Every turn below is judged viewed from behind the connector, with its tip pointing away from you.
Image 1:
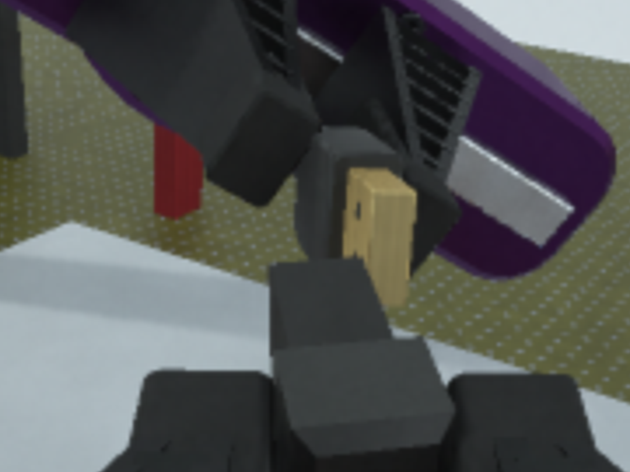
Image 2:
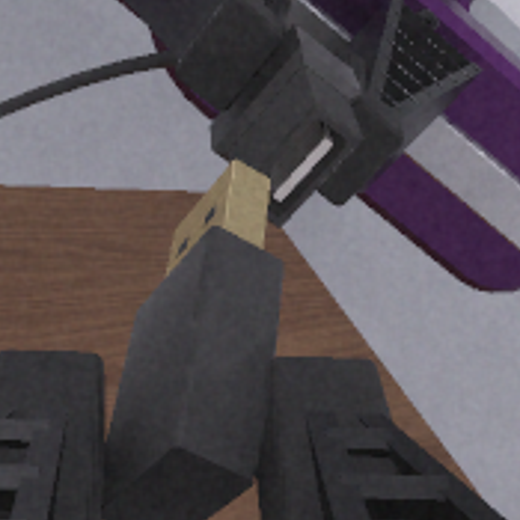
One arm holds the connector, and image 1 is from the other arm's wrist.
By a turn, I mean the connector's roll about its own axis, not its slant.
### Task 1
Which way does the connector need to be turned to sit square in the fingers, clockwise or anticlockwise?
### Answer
Anticlockwise
